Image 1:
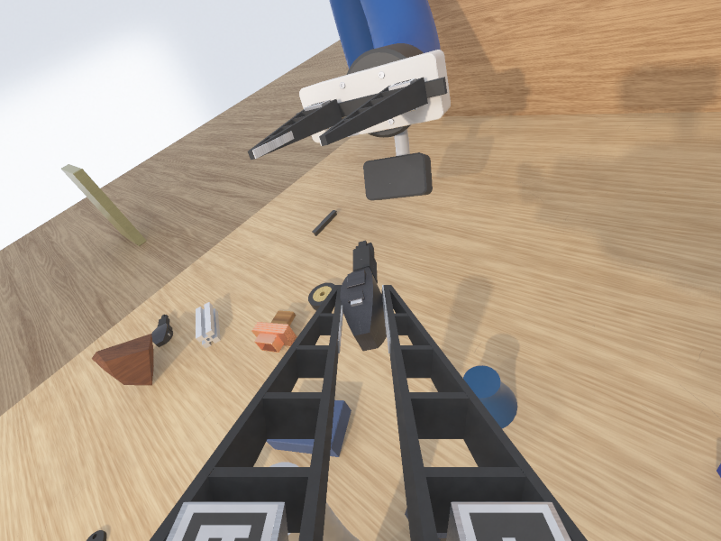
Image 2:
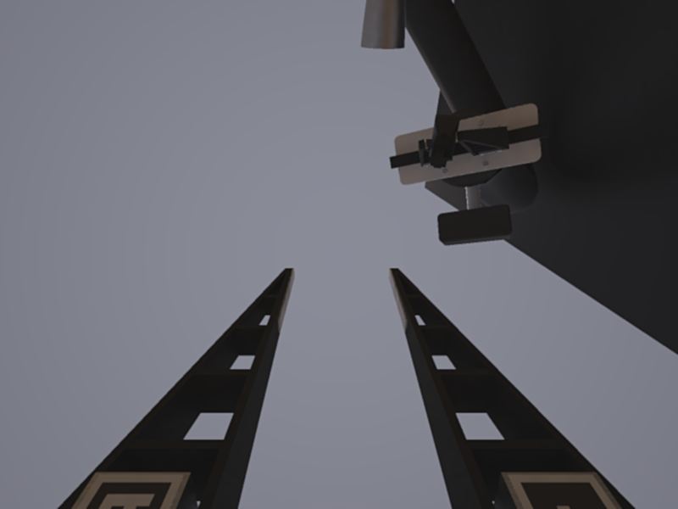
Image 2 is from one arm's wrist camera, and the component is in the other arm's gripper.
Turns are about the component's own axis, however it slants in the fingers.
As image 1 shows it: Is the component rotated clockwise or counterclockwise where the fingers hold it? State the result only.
counterclockwise
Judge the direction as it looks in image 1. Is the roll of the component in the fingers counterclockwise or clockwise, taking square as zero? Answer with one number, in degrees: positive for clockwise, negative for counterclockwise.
-19
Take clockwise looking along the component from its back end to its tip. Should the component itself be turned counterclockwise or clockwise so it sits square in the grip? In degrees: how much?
clockwise, 19°
